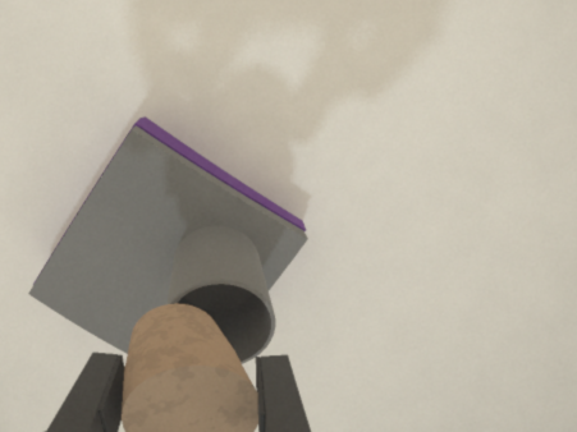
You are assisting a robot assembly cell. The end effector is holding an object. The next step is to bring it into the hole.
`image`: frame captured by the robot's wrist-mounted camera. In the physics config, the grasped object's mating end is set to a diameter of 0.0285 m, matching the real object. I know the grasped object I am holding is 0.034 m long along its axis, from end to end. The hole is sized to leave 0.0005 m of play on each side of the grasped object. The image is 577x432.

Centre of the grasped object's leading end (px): (175, 340)
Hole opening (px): (220, 326)
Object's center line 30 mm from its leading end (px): (190, 407)
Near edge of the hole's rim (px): (221, 283)

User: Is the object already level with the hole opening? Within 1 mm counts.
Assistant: No
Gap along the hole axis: 6.8 mm
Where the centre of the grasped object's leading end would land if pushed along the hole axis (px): (176, 328)

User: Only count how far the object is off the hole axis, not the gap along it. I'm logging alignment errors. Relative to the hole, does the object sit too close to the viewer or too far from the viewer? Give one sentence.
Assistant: It sits too far from the viewer.

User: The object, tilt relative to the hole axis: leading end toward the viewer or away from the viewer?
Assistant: Away

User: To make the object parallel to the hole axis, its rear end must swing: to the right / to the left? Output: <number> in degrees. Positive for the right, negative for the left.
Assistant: -9

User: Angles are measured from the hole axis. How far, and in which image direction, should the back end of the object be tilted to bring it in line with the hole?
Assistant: 9° to the left

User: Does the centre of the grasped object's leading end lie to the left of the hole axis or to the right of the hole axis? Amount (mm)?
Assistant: Left, 12.4 mm
